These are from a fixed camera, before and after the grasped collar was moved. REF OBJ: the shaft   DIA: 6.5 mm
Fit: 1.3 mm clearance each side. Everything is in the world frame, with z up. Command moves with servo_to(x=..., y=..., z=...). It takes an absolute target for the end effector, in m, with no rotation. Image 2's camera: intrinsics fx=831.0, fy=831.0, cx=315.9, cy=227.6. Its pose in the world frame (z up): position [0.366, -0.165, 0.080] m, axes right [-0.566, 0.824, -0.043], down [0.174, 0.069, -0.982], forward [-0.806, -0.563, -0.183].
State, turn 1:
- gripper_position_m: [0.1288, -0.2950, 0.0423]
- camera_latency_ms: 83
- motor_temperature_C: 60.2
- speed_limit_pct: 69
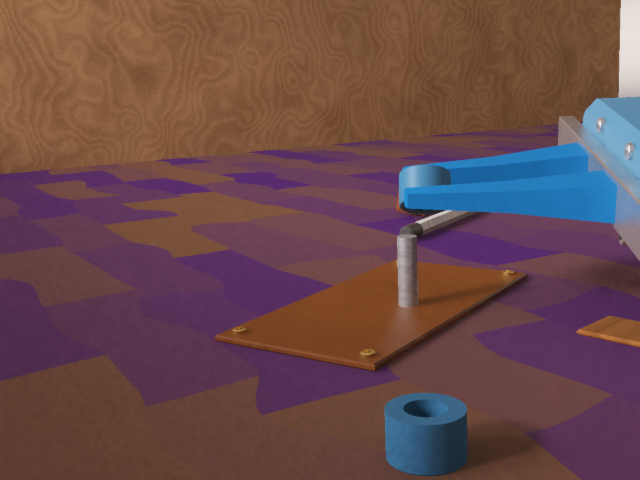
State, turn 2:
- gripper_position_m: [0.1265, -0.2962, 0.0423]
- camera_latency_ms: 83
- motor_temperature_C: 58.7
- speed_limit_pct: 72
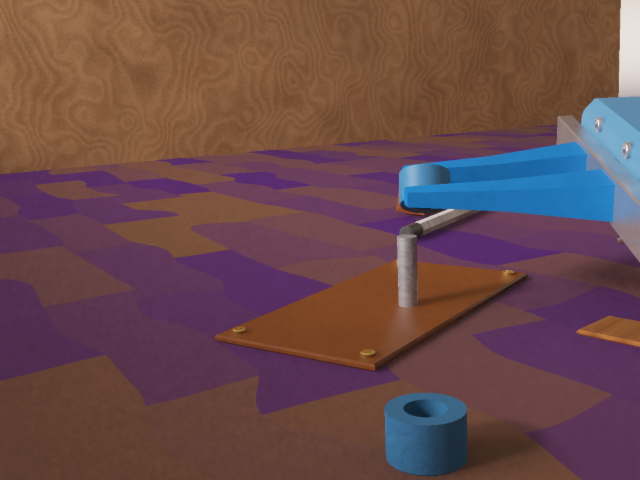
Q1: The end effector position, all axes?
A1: [0.1265, -0.2962, 0.0423]
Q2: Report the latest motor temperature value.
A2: 58.7 C
